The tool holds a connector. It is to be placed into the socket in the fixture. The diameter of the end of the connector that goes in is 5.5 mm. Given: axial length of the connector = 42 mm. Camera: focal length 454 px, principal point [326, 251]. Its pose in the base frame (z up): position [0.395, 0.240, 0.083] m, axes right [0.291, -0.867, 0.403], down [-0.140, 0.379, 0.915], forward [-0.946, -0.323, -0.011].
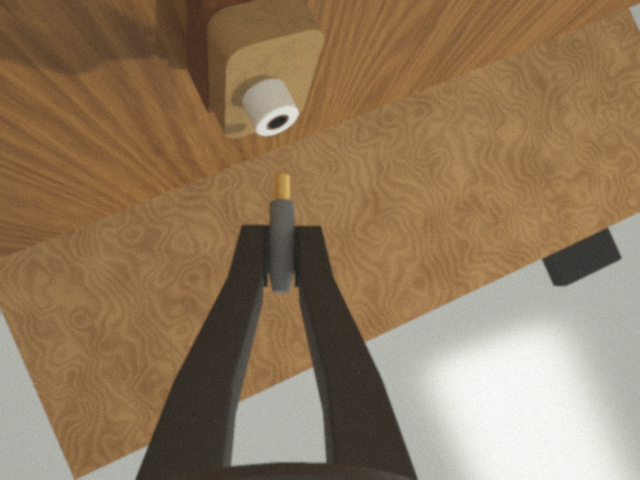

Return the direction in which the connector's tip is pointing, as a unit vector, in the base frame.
[-0.12, -0.44, -0.89]
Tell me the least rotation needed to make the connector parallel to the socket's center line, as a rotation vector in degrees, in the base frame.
[26, 2, -4]
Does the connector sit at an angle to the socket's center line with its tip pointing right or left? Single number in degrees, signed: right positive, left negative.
25
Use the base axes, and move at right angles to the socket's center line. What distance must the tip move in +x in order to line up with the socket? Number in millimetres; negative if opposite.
21.5
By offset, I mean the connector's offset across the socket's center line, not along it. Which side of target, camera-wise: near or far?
Far.
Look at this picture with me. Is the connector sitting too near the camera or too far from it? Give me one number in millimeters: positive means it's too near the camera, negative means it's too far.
-20.8 mm
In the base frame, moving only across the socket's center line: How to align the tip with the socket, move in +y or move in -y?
+y
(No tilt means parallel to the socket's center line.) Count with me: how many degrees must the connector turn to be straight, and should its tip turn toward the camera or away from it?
8 degrees, toward the camera.
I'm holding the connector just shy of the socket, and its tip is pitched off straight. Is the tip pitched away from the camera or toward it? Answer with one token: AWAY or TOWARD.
AWAY
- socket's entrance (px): [277, 122]
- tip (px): [282, 174]
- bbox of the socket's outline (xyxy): [268, 116, 286, 128]
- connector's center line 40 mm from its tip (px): [281, 284]
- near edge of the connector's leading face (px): [281, 172]
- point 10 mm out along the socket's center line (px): [291, 148]
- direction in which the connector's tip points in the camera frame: [-0.02, -0.96, 0.26]
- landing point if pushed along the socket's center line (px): [272, 155]
